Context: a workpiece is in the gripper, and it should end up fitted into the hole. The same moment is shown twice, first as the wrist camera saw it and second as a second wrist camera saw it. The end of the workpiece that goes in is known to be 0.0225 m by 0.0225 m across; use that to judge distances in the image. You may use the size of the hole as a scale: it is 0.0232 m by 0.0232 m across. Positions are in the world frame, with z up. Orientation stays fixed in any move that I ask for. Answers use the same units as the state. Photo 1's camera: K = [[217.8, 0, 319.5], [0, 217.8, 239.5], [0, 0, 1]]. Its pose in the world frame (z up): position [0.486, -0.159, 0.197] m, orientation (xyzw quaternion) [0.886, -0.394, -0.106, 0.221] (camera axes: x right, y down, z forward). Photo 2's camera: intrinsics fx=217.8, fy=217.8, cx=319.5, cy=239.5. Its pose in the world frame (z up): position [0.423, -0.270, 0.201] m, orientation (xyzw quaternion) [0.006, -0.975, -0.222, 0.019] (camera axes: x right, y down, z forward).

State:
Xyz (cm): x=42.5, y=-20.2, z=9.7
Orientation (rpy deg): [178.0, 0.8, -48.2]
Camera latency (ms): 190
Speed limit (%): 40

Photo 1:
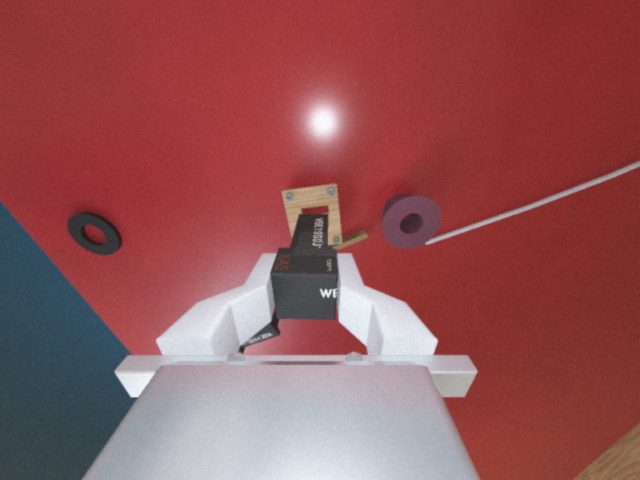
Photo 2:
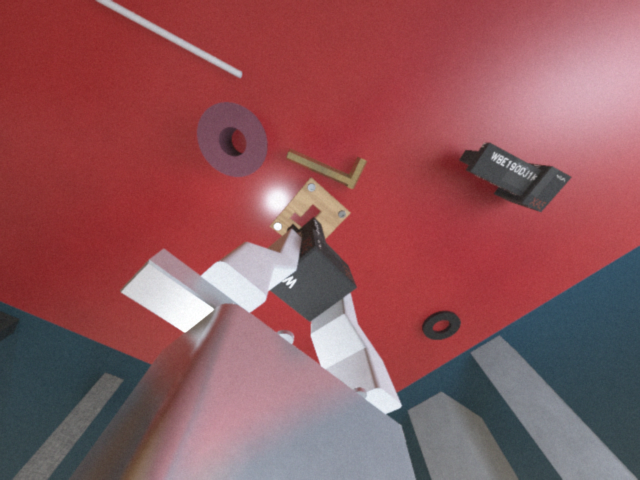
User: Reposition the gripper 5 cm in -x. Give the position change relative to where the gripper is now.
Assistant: x=-5.0, y=0.0, z=0.0
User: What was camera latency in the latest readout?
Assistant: 190 ms
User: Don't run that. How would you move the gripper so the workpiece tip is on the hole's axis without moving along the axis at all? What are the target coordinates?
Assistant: x=42.4, y=-20.5, z=9.7
